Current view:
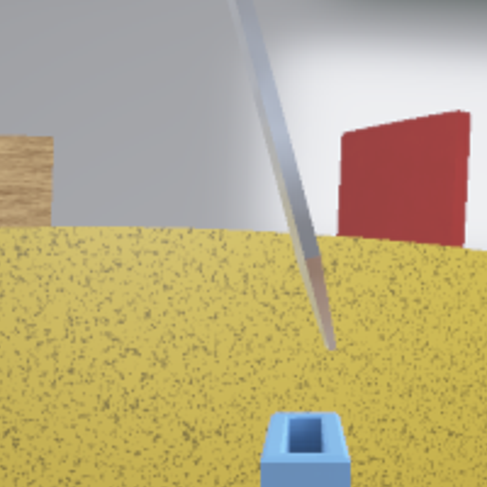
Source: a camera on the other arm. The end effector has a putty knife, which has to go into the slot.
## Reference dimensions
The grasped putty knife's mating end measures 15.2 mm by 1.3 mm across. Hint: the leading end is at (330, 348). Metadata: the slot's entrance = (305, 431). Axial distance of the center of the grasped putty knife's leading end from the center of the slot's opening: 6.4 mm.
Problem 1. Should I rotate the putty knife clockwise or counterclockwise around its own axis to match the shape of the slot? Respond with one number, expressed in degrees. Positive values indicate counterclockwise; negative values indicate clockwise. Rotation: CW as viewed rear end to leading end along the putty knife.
-2
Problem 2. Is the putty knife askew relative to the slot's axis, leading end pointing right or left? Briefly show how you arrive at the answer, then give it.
Leading end at (330, 348)
20 mm back along its center line: (274, 133)
If it were straight, that would be at (331, 125)
The difference has a component of 57.0 px left
At about 11.54 px/mm, that's 57.0 / 11.54 = 4.9 mm
Its rear end leans asin(4.9 / 20) = 14° that way, so its leading end points right
So: Right
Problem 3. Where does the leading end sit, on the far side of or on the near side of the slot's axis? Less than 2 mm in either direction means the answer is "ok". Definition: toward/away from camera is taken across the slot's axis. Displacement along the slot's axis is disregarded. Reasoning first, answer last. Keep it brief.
Leading end at (330, 348), slot at (305, 431)
Gap along the axis ≈ 6.4 mm
Pushed straight in, it lands at (330, 418)
Its miss has a component of 12.6 px to the far side
Scale that way ≈ 1.99 px/mm
Offset = 12.6 / 1.99 = 6.3 mm
So: Far side
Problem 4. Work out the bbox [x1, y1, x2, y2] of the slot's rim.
[284, 414, 326, 452]
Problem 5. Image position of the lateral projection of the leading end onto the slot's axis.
(304, 354)
